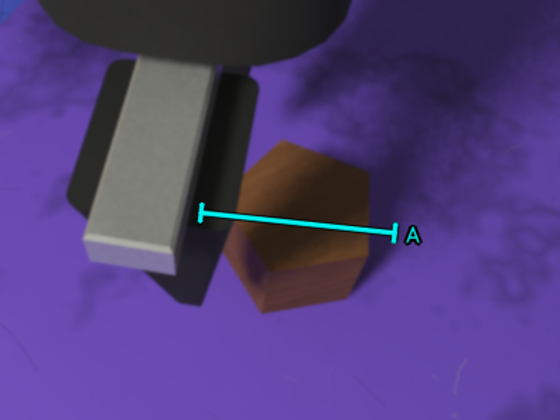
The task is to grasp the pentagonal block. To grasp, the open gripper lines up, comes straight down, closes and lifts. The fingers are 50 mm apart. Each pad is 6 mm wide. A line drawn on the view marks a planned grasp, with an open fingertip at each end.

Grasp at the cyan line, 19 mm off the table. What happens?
It's held firmly, and lifts cleanly.
